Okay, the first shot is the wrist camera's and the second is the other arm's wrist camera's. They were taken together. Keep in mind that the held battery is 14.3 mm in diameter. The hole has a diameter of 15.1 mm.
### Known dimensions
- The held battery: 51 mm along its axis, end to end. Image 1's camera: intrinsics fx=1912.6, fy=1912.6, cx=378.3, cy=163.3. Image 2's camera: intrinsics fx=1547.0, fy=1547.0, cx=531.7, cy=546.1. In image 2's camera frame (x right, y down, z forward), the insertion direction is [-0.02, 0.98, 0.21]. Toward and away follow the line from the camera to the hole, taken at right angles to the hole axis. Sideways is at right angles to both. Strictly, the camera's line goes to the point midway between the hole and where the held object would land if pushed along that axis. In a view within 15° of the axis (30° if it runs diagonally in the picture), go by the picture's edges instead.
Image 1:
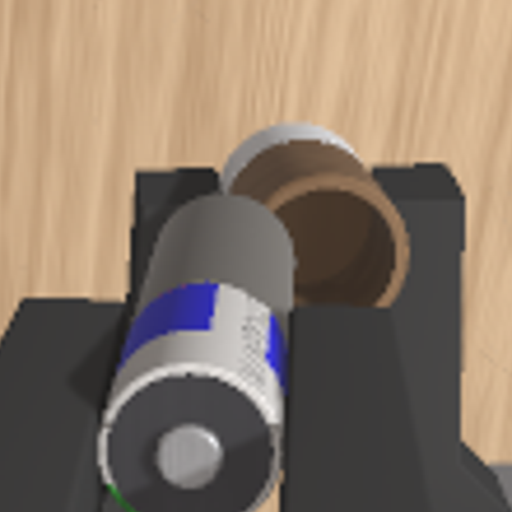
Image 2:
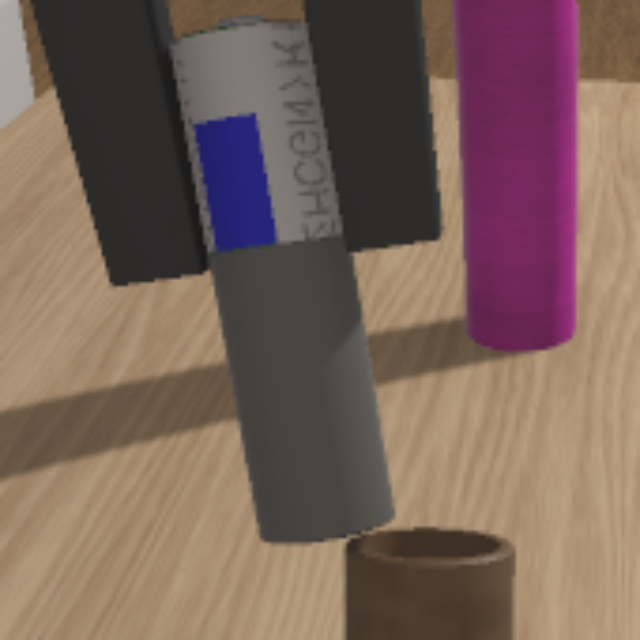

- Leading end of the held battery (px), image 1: (224, 259)
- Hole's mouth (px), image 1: (325, 258)
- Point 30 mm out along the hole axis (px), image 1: (379, 358)
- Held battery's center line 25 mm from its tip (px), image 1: (209, 342)
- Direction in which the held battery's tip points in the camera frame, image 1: [-0.02, -0.25, 0.97]
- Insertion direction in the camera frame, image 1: [-0.19, -0.25, 0.95]
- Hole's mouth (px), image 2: (429, 543)
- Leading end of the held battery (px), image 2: (328, 529)
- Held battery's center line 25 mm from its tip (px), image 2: (287, 289)
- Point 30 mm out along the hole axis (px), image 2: (432, 251)
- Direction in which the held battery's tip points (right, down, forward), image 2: [0.14, 0.97, 0.21]
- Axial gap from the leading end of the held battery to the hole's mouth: 1.2 mm
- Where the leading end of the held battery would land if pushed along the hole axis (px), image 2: (328, 540)
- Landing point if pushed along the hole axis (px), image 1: (223, 256)

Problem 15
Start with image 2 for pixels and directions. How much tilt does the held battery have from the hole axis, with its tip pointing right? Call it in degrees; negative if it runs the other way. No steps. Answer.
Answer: 9.3

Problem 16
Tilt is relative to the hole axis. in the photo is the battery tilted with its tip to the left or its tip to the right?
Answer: right

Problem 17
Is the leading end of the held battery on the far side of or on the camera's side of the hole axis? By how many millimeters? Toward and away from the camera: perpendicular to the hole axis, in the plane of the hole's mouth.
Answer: 1.5 mm to the far side

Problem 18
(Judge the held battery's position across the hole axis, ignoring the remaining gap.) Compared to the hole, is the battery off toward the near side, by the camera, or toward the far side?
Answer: Toward the far side, 1.5 mm.

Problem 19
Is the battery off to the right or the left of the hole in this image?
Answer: The left
